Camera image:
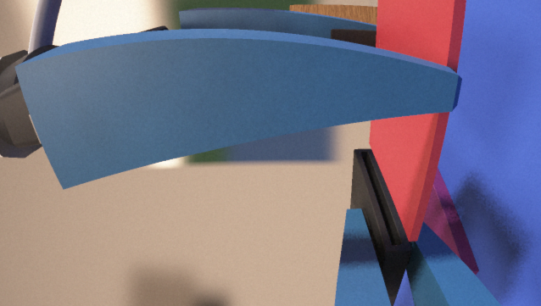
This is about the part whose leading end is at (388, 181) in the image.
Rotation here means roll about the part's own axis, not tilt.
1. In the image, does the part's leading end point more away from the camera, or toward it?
away
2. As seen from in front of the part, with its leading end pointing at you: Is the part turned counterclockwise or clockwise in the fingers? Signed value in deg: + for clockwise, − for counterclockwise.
9
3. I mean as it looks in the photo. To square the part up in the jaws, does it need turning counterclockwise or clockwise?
clockwise
